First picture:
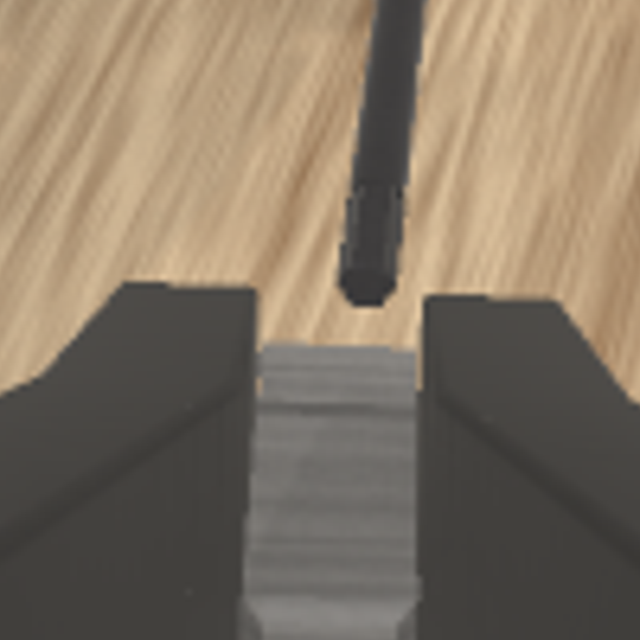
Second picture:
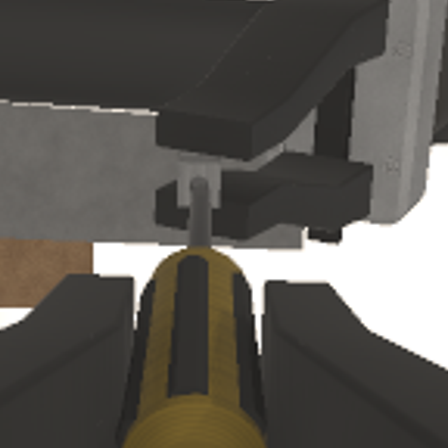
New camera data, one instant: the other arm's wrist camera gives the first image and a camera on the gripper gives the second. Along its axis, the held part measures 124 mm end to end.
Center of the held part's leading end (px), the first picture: (365, 288)
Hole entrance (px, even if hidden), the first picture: (337, 396)
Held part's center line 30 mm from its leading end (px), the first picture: (394, 56)
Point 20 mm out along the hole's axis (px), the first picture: (344, 216)
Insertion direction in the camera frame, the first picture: [0.03, 0.64, -0.77]
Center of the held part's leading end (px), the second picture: (200, 193)
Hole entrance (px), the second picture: (198, 185)
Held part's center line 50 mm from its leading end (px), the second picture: (199, 265)
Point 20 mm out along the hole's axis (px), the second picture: (197, 214)
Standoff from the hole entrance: 11.0 mm
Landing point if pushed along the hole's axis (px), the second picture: (201, 178)
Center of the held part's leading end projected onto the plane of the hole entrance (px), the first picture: (363, 391)
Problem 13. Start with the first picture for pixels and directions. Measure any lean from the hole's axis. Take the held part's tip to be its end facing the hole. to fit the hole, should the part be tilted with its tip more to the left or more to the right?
right
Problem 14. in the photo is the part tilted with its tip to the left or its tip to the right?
left
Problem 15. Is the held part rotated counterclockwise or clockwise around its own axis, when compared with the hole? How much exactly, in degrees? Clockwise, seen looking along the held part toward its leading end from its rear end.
Can't tell exactly from this view: probably between 26° clockwise and 4° counterclockwise. I'd look again from closer, or from another side.
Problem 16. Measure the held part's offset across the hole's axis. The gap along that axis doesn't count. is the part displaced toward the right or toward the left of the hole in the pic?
toward the right
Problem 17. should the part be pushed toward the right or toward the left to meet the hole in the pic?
toward the left
